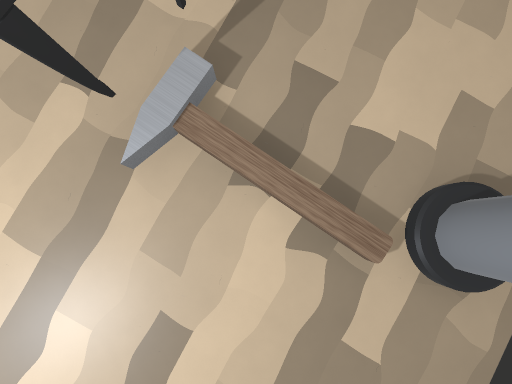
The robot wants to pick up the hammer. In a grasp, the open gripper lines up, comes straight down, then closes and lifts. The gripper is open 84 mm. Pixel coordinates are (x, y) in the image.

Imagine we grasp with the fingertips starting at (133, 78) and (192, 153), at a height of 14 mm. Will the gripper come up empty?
No.
